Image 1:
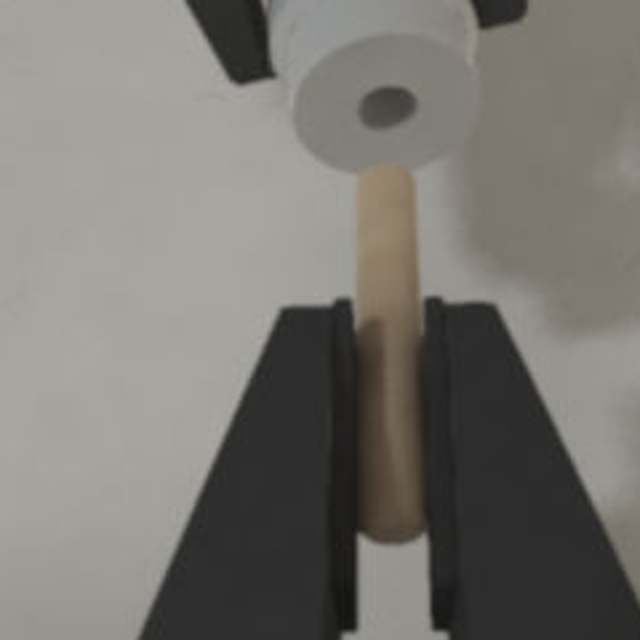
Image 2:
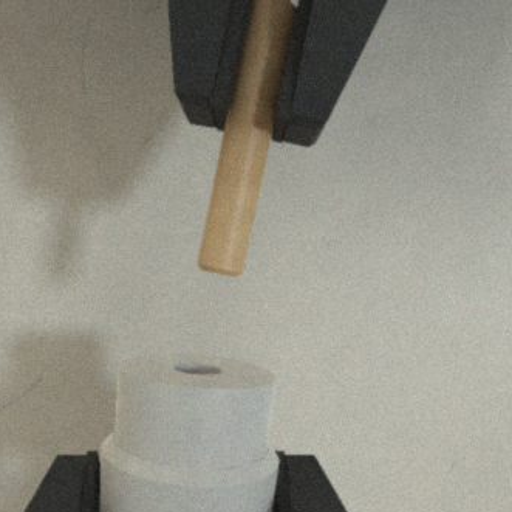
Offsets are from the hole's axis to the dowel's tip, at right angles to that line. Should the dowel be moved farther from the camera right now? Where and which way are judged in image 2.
Yes
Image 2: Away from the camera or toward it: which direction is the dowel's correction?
Away from the camera.
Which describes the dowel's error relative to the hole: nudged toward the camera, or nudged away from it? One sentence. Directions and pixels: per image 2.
It's nudged toward the camera.
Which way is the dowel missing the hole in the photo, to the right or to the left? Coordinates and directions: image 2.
It's missing it to the right.
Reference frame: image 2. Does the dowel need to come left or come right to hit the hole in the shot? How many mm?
Left, 1.4 mm
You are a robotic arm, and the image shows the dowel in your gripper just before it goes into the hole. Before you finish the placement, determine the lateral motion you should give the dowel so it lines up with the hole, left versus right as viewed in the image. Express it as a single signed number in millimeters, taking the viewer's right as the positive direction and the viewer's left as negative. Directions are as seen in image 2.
-1.4 mm
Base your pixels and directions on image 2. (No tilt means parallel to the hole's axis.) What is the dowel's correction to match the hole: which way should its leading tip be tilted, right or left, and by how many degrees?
Right, 7 degrees
